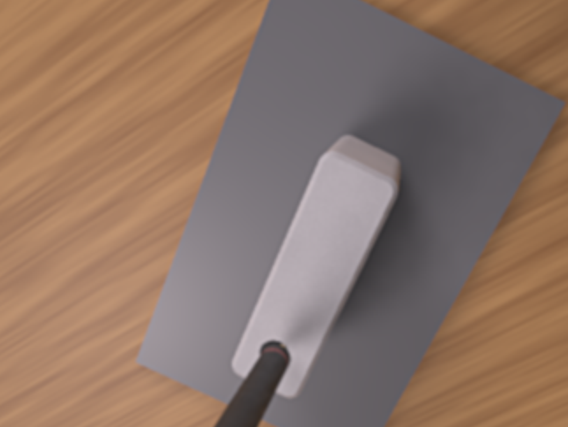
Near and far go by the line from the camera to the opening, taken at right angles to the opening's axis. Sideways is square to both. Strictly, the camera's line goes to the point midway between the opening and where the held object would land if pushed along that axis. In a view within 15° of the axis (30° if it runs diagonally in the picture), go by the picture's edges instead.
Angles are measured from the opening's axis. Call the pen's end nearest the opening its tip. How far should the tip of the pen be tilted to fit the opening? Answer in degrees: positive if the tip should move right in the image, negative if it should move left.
-2°
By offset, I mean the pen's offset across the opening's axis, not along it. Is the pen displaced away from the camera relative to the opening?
No
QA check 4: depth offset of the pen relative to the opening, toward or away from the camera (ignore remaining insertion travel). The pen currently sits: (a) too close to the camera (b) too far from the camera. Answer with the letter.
a
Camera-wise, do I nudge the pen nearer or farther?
farther
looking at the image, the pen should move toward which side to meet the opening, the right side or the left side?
the left side
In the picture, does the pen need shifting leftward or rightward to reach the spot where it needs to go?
It needs shifting leftward.
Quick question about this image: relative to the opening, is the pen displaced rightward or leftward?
It's displaced rightward.
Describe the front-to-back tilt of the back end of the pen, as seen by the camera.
Leaning toward the camera
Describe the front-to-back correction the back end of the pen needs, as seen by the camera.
Leaning away from the camera
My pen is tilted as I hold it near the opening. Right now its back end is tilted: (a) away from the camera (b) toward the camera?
b
